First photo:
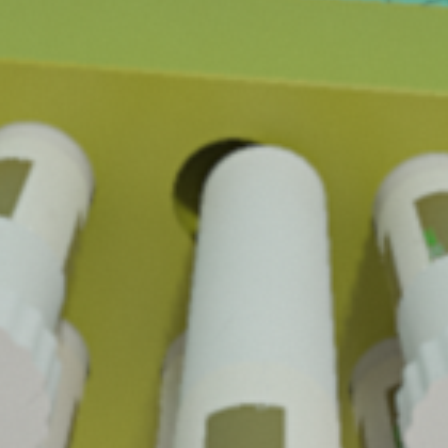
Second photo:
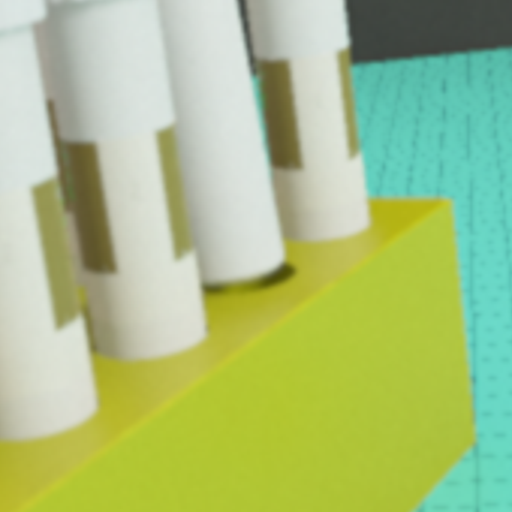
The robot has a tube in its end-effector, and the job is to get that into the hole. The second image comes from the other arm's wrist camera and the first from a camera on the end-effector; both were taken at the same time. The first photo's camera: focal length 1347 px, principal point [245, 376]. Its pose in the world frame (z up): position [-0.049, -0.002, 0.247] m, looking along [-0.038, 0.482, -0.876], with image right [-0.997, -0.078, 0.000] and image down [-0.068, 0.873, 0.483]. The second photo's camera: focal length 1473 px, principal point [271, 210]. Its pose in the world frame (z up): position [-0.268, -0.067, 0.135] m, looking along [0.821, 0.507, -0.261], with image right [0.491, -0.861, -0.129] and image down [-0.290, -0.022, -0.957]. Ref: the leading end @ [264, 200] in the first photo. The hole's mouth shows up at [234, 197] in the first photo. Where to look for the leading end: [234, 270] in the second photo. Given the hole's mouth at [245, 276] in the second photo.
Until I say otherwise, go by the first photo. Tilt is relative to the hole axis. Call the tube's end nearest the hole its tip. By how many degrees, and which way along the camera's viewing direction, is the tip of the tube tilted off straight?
4.1° toward the camera
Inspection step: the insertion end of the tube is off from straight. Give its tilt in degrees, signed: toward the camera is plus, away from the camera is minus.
4.1°
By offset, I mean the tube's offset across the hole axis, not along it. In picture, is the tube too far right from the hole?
Yes
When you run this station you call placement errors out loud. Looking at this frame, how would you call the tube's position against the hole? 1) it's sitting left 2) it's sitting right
2
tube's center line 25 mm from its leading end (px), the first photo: [261, 281]
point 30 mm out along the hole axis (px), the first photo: [232, 280]
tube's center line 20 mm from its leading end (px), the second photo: [213, 162]
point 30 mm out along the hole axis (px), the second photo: [222, 116]
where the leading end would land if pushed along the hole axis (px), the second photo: [236, 285]
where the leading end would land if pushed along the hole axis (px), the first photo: [263, 194]
